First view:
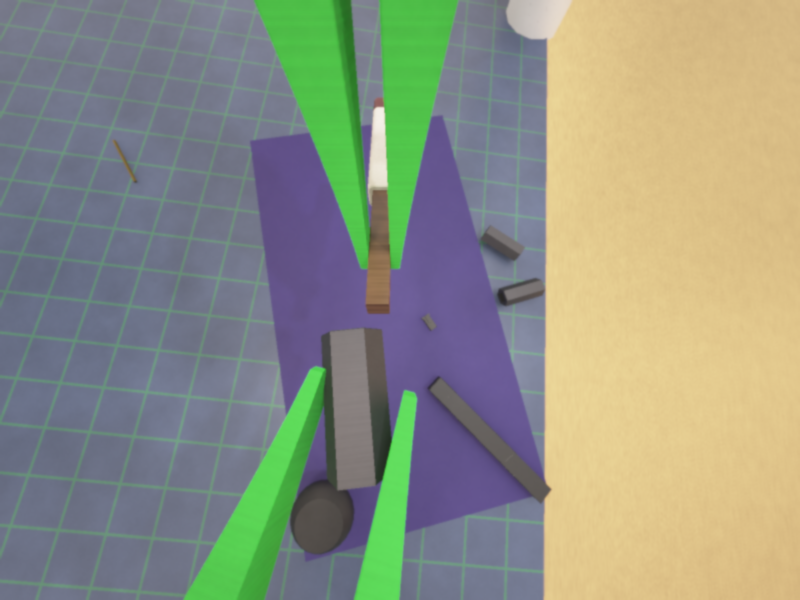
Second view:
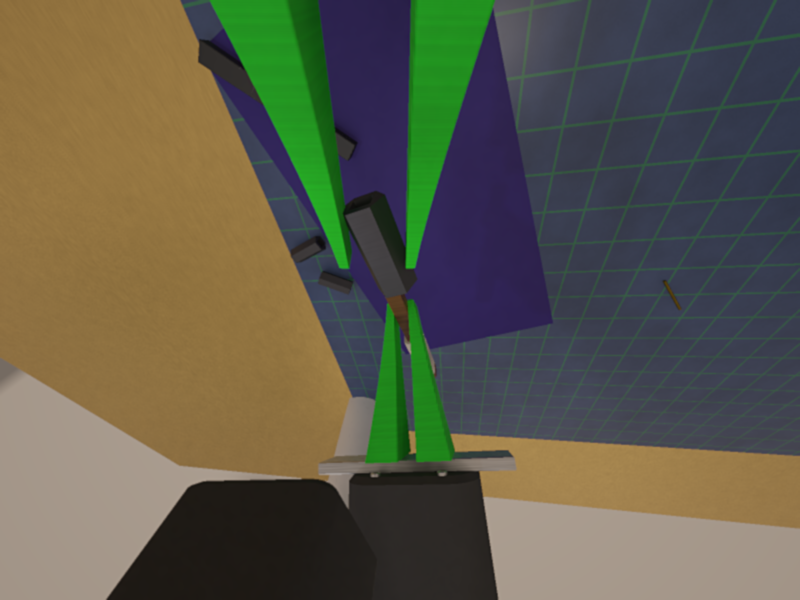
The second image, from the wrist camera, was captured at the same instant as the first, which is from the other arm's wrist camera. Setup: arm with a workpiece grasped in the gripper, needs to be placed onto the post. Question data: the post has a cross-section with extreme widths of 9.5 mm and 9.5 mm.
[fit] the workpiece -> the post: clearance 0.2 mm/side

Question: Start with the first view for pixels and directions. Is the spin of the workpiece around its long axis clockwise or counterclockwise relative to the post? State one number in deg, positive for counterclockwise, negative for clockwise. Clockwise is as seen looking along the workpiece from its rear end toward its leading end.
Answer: 0
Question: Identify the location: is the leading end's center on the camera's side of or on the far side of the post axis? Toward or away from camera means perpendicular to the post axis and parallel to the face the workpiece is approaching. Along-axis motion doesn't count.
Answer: Camera's side
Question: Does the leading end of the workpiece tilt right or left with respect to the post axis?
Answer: Left
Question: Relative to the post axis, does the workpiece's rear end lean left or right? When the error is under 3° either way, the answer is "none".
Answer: Right
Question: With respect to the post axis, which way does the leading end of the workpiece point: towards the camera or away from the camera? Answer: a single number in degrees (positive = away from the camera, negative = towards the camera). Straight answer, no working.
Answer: -13
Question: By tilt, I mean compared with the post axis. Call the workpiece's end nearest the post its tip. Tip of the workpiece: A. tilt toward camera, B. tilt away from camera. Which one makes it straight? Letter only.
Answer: B
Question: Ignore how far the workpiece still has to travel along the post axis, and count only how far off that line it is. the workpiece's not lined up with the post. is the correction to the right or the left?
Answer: to the right
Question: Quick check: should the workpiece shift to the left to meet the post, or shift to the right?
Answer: It should shift to the right.
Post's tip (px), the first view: [377, 309]
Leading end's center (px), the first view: [351, 332]
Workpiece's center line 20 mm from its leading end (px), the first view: [355, 391]
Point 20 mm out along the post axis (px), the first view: [376, 357]
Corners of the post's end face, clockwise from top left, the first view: [365, 304], [389, 304], [389, 313], [367, 313]
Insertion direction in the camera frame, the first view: [0.00, -0.89, 0.45]
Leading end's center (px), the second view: [398, 284]
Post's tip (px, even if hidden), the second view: [391, 286]
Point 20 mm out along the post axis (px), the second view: [380, 263]
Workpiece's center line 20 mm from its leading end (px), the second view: [383, 252]
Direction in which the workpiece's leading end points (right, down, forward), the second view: [0.34, 0.73, 0.60]
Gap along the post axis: 14.1 mm
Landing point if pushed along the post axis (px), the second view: [404, 300]
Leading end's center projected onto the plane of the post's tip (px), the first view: [354, 296]
